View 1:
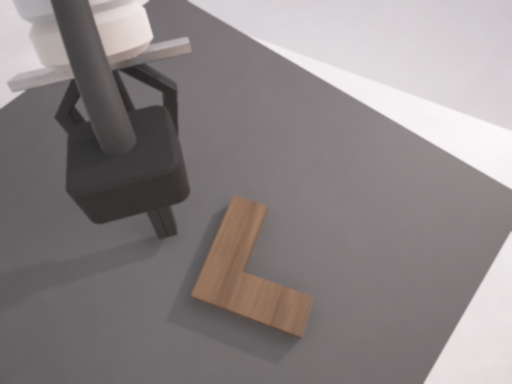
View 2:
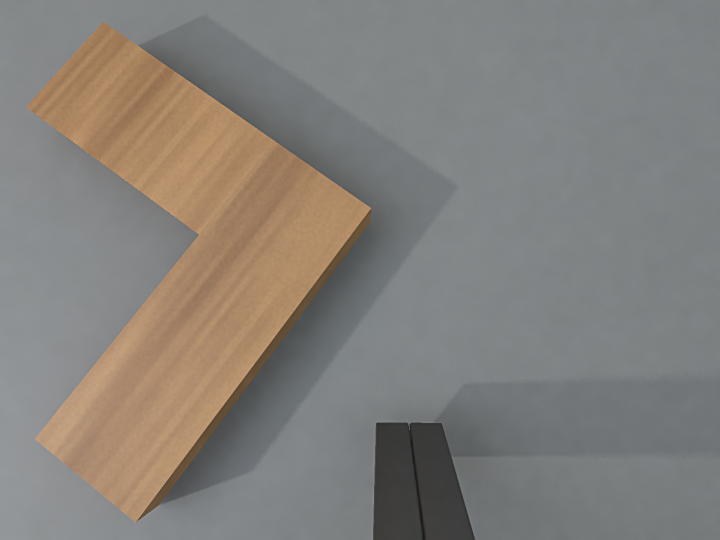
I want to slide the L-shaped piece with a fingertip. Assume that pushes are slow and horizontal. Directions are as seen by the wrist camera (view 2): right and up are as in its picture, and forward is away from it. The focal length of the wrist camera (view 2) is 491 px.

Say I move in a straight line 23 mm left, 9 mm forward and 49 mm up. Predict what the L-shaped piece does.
It slides, and turns counterclockwise by about 20° (seen from above).
